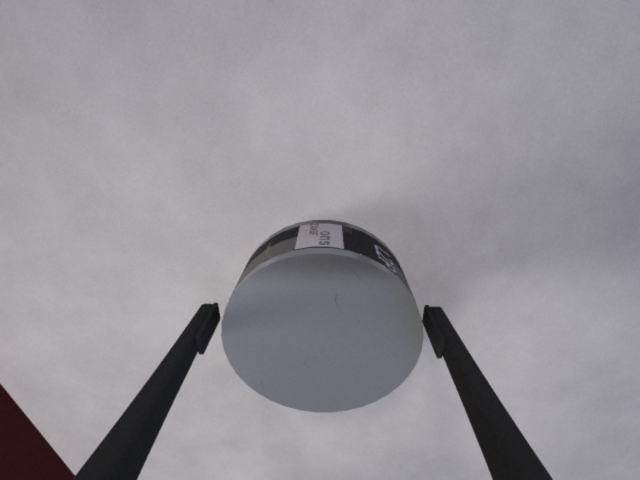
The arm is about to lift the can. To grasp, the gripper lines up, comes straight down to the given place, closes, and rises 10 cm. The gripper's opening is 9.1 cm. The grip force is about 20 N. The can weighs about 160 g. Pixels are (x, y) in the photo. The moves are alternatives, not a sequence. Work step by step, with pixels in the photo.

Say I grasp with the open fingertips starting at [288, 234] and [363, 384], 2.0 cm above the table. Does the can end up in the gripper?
Way in: clear.
The fingers overlap it by 1.5 cm from their tips.
Width at the pads: 8.4 cm
Once gripped, the pads press on it head-on.
Weight: about 160 g
Center of mass: [322, 317], 0.4 cm horizontally from the middle of where it's gripped
The pads can hold that.
Answer: Yes.

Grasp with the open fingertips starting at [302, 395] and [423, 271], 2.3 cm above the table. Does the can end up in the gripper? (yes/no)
Way in: clear.
The fingers overlap it by 1.2 cm from their tips.
Width at the pads: 7.9 cm
Once gripped, the pads press on it about 20° from head-on.
Weight: about 160 g
Center of mass: [322, 317], 1.8 cm horizontally from the middle of where it's gripped
The pads can hold that.
Answer: yes
